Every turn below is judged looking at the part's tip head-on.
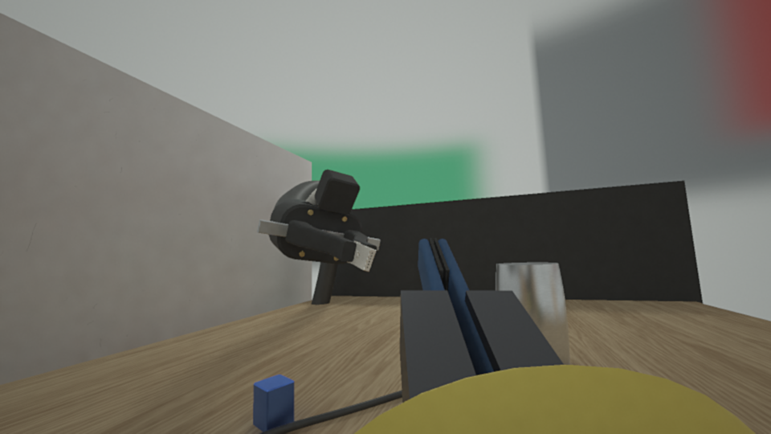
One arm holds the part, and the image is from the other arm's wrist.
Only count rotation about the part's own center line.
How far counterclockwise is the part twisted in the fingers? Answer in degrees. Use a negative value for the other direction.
-9
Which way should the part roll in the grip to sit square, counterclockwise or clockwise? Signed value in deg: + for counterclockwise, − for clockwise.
9
